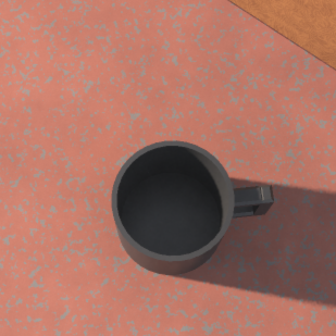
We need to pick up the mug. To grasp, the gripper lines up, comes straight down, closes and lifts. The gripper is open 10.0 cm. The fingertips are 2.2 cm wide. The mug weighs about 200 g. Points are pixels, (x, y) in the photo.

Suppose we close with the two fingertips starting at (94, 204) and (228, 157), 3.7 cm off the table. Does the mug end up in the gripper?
Yes.
